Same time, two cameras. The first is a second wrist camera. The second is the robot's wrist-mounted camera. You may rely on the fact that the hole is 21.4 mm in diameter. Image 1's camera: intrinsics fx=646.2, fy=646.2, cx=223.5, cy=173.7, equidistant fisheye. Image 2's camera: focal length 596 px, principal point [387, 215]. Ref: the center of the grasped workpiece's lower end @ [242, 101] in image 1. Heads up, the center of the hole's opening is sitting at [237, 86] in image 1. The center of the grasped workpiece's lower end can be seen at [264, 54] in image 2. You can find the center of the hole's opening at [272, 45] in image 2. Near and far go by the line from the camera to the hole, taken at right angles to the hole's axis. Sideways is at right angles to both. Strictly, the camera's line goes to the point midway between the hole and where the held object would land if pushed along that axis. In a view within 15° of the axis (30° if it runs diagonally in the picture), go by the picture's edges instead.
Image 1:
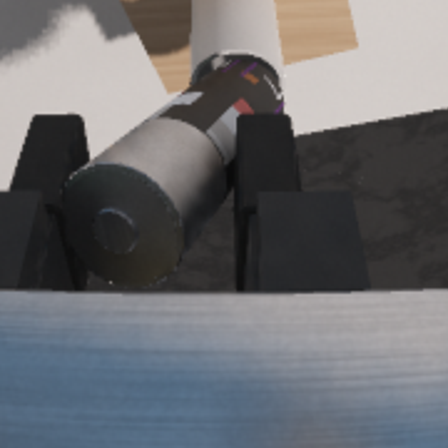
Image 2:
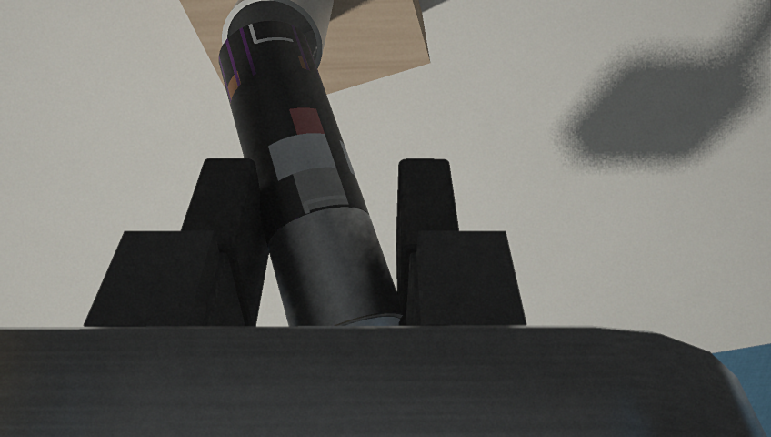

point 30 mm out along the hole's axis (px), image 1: [242, 178]
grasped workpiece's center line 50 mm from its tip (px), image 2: [322, 242]
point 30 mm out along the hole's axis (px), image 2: [250, 101]
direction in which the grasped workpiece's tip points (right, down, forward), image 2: [-0.32, -0.85, 0.42]
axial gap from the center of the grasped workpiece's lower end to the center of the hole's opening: 6 mm
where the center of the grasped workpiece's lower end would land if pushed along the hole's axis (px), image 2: [268, 45]
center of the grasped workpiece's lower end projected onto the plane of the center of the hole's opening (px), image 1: [241, 86]
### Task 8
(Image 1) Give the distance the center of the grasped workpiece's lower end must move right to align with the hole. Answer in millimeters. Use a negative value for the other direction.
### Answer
-1
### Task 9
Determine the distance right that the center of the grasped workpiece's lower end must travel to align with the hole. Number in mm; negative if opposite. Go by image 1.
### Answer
-1
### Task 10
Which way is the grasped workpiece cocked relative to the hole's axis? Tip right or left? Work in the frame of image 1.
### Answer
right
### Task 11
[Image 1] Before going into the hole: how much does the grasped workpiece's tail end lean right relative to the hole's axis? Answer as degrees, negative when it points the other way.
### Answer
-16
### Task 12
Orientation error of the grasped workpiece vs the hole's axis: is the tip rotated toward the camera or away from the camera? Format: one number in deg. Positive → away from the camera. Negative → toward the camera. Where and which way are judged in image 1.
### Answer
28
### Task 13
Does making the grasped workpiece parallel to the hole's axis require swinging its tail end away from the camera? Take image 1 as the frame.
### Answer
yes
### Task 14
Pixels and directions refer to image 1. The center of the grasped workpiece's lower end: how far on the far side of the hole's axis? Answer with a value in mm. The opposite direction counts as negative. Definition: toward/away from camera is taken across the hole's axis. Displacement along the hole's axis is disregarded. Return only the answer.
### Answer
0
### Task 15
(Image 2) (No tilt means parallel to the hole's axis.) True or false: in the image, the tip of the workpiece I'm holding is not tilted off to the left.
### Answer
False
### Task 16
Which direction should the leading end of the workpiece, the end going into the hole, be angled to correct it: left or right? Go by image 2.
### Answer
right
